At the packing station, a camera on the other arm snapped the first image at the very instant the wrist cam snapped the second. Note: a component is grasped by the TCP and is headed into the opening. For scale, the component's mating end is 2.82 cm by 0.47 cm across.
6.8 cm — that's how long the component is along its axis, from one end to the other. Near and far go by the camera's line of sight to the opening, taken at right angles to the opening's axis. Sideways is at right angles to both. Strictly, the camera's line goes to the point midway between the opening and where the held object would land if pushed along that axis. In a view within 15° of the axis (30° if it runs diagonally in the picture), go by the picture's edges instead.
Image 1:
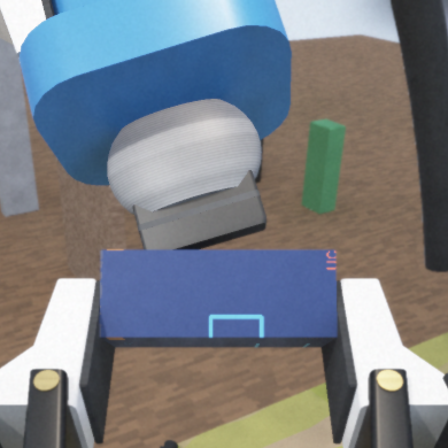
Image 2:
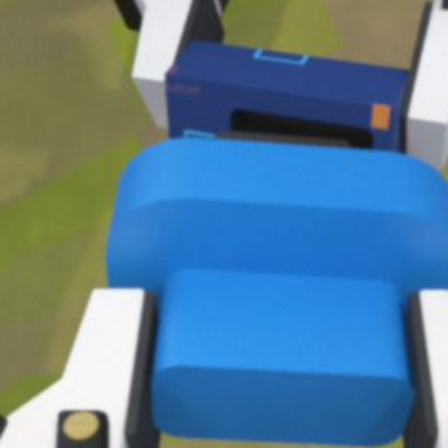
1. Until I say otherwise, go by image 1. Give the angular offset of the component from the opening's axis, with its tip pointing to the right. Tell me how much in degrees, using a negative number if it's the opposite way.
15

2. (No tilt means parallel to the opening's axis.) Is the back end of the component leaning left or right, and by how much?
Left, 15°

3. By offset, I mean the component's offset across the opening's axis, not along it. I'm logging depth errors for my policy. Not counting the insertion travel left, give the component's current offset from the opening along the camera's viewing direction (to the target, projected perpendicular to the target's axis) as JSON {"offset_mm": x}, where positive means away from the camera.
{"offset_mm": 1}

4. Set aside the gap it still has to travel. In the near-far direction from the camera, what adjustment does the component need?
Move it nearer the camera.

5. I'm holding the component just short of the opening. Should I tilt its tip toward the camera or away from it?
Away from the camera.

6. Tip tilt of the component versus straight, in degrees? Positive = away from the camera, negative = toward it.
-8°

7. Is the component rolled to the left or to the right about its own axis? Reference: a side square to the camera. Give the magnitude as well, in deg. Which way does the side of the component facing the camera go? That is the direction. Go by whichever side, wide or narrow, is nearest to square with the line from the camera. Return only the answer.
0°

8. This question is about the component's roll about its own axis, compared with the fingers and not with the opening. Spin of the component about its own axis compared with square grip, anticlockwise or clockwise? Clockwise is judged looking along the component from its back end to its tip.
Clockwise

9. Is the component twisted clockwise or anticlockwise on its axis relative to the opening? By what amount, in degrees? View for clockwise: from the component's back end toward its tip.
Clockwise, 5°

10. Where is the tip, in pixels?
x=207, y=243

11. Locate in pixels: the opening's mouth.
x=195, y=259

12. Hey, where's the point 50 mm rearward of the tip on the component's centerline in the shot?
x=153, y=54

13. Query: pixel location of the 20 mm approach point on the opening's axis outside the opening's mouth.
x=195, y=172

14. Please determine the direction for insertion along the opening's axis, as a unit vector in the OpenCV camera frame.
[0.00, 0.99, -0.10]

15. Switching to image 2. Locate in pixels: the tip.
x=282, y=144

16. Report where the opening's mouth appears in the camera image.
x=300, y=134

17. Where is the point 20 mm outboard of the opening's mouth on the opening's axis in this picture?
x=274, y=182

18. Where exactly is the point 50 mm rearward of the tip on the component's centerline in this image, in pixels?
x=281, y=323

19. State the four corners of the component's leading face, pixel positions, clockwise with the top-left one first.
x=217, y=130, x=348, y=140, x=345, y=158, x=216, y=148

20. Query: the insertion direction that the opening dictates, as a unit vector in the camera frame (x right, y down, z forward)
[0.26, -0.64, 0.72]

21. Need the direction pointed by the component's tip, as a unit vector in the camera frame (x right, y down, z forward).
[-0.01, -0.76, 0.65]

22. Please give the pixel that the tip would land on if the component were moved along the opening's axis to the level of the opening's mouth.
x=287, y=135

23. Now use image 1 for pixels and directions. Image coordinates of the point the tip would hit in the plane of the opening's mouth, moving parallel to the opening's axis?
x=207, y=260

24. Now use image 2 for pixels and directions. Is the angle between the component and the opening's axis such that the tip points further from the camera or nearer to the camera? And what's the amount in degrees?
0°
